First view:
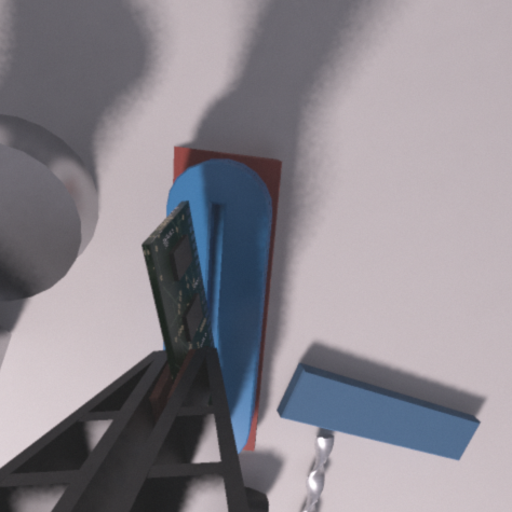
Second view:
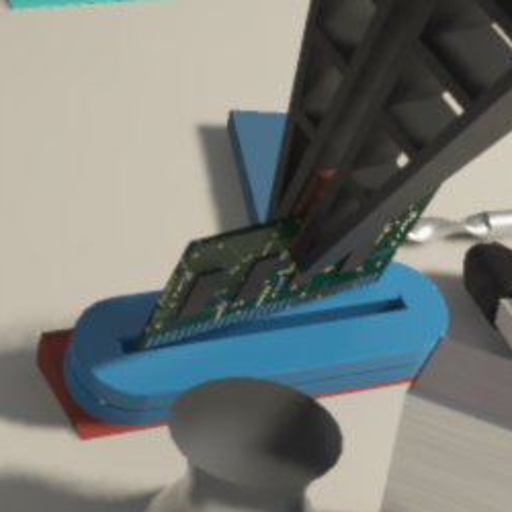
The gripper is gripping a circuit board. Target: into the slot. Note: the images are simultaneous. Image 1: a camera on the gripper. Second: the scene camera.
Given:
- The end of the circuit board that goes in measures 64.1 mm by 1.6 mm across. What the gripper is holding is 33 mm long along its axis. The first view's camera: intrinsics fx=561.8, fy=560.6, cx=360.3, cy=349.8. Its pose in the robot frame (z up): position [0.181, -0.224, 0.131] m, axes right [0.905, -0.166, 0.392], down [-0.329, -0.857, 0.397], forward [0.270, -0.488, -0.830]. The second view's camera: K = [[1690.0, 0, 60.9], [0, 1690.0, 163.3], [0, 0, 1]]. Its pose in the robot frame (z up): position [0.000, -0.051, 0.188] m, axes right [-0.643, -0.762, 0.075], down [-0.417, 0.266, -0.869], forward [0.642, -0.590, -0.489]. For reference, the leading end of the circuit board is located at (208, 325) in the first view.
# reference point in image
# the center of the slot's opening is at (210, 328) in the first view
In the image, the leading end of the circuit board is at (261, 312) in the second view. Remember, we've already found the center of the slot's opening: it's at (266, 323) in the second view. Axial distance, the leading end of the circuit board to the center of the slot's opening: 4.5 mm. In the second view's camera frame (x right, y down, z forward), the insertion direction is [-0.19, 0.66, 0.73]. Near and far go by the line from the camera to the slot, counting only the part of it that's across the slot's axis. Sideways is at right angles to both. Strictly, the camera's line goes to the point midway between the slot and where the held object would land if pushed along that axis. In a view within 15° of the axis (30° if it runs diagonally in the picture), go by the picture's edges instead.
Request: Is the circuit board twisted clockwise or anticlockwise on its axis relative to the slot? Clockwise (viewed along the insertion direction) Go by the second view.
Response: anticlockwise
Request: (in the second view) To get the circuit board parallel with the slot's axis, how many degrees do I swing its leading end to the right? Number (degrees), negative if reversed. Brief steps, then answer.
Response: Leading end at (261, 312)
10 mm back along its center line: (279, 282)
If it were straight, that would be at (274, 283)
The difference has a component of 3.9 px to the right
At about 4.95 px/mm, that's 3.9 / 4.95 = 0.8 mm
Its tail end leans asin(0.8 / 10) = 5° that way, so its leading end points to the left
So: 5
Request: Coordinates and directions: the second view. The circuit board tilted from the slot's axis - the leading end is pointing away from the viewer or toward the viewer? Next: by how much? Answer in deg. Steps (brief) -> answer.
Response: Leading end at (261, 312)
10 mm back along its center line: (279, 282)
If it were straight, that would be at (274, 283)
The difference has a component of 2.6 px away from the viewer
At about 3.64 px/mm, that's 2.6 / 3.64 = 0.7 mm
Its tail end leans asin(0.7 / 10) = 4° that way, so its leading end points toward the viewer
So: toward, 4°
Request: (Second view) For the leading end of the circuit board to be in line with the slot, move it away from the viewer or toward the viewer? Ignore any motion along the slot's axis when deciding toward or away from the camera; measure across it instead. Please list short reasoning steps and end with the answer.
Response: The second view: leading end at (261, 312), slot at (266, 323)
The first view: leading end at (208, 325), slot at (210, 328)
Let g be the gap along the axis, d the offset away from the second view's camera, and s the offset to the right in the second view
s ≈ -2.0 mm
In the second view it looks 1.6 mm out along the axis: 0.65 g + 0.76 d = 1.6
In the first view it looks -1.0 mm across the axis (right is positive): 0.94 d - 0.34 s = -1.0
Solving: g = 4.6 mm, d = -1.8 mm
So: away
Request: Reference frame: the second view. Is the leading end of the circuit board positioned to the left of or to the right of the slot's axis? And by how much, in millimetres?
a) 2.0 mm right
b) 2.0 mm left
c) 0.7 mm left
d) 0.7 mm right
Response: b
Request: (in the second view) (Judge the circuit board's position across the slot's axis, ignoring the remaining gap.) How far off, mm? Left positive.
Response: 2.0 mm
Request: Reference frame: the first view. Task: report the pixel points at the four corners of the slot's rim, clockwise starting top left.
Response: (211, 203), (224, 205), (210, 434), (199, 433)
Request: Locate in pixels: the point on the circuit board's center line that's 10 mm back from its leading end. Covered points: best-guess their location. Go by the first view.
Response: (200, 343)
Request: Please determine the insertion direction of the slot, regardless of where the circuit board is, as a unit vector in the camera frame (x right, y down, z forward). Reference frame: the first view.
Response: [-0.07, -0.38, 0.92]
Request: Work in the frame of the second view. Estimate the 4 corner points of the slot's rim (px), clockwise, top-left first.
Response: (120, 339), (398, 296), (405, 307), (125, 352)
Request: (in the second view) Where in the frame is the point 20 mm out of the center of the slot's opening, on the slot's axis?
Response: (294, 264)
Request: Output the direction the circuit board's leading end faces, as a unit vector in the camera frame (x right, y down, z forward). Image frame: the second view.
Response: [-0.29, 0.67, 0.69]
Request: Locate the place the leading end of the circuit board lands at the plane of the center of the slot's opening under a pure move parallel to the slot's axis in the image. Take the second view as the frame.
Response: (255, 325)
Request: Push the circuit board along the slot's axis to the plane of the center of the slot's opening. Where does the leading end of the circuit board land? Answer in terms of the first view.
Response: (211, 319)
